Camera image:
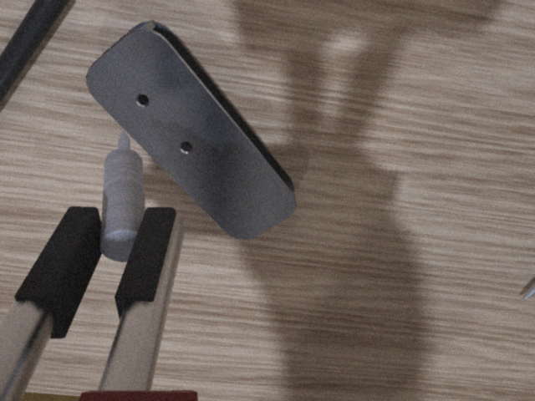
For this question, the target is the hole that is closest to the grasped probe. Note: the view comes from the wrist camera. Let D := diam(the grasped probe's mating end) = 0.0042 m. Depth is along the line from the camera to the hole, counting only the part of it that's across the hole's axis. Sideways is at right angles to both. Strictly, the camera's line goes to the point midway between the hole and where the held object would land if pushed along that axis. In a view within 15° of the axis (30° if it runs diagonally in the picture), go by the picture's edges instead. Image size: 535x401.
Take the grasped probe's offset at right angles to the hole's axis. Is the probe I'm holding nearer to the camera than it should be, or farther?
It's farther than it should be.

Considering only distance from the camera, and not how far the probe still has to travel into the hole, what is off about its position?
It is too far from the camera

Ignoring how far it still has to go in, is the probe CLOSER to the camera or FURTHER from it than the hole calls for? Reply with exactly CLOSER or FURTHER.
FURTHER

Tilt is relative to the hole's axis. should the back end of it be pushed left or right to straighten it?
left

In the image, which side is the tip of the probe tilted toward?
Left
